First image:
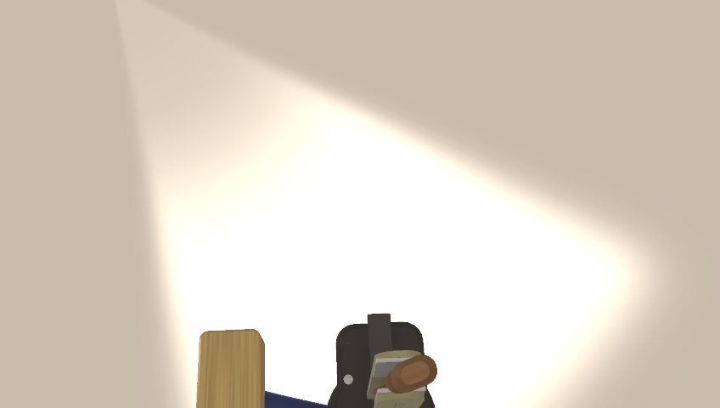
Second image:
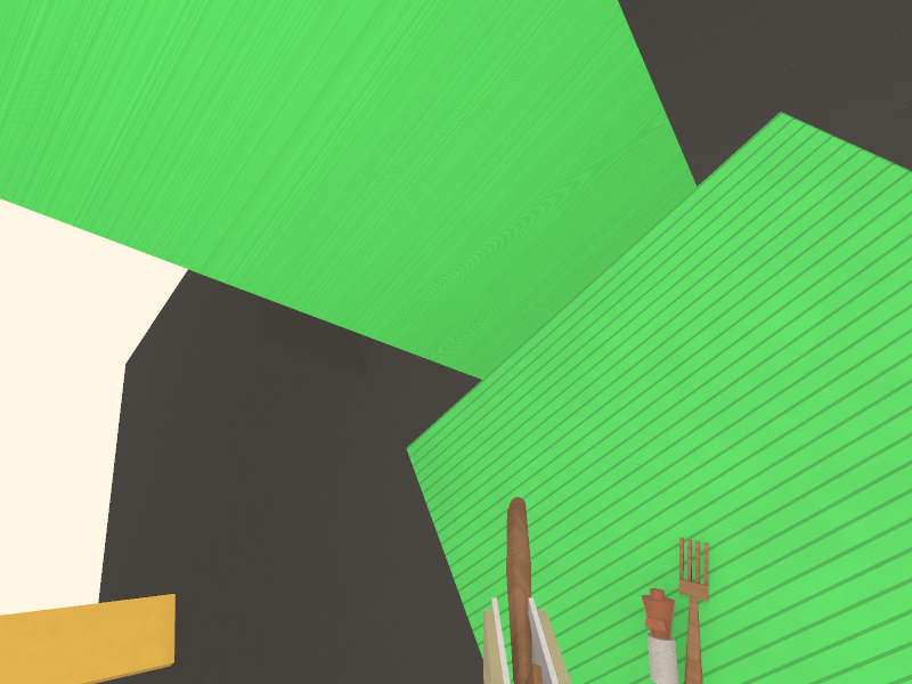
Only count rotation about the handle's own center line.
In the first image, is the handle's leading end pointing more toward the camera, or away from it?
toward
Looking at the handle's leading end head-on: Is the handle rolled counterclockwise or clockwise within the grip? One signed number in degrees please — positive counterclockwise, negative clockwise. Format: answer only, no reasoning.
+19
